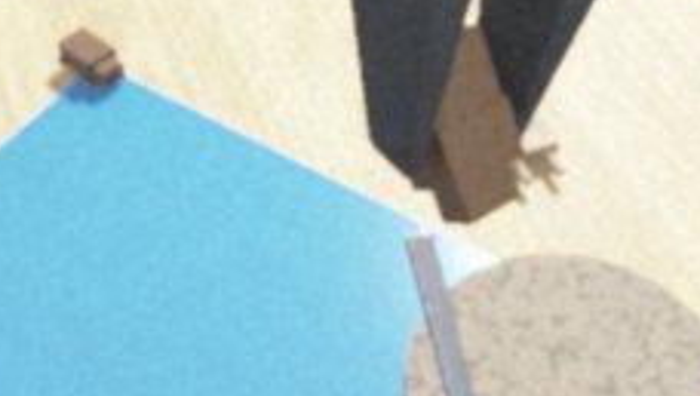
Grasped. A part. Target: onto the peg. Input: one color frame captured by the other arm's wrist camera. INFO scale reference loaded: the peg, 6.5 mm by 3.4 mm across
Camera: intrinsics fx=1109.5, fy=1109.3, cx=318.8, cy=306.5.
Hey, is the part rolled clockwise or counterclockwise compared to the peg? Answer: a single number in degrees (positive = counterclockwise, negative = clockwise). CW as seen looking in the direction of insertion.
+13
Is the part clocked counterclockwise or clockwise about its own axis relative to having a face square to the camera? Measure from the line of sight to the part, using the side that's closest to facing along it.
counterclockwise
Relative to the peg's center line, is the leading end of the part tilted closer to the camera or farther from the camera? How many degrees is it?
farther, 7°
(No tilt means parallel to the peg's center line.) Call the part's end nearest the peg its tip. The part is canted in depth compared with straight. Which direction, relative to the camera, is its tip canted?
Away from the camera
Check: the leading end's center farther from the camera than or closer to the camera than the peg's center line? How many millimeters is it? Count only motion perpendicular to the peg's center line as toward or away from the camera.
Hard to tell from this view: somewhere between 11.0 mm closer and 4.0 mm farther. A closer look or another angle would help.
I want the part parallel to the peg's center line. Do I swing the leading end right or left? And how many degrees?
left, 5°
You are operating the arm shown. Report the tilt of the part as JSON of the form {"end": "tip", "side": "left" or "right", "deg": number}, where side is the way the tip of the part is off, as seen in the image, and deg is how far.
{"end": "tip", "side": "right", "deg": 5}
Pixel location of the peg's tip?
[417, 232]
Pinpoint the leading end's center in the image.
[481, 210]
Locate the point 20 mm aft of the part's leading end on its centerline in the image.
[449, 117]
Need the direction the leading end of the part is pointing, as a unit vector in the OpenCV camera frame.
[0.36, 0.88, 0.31]
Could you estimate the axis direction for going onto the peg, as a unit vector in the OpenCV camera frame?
[0.27, 0.94, 0.22]
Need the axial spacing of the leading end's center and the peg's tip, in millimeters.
2.3 mm
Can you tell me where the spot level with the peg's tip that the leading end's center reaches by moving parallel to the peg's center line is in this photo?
[483, 221]
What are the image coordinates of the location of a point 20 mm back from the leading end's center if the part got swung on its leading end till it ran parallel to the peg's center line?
[456, 113]
